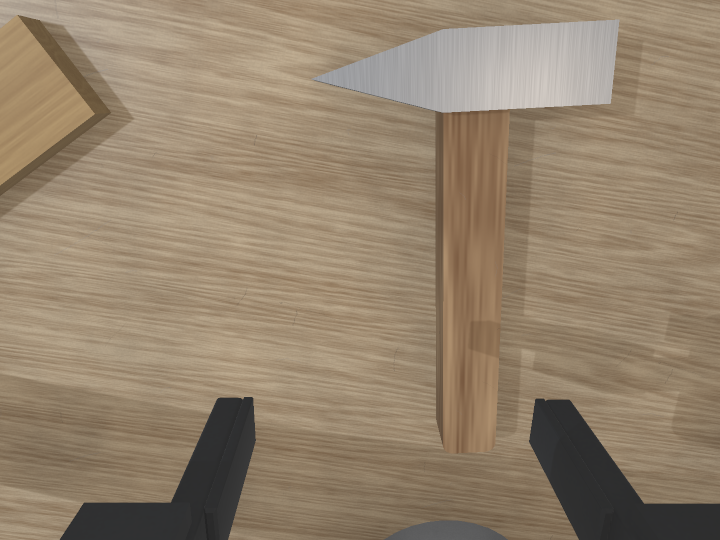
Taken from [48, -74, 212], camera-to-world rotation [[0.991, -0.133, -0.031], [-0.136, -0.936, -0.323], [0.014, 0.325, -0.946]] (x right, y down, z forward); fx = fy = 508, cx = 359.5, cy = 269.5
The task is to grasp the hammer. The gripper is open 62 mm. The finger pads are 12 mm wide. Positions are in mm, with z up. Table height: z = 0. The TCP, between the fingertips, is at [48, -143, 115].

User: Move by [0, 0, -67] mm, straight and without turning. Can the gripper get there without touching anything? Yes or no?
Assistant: Yes
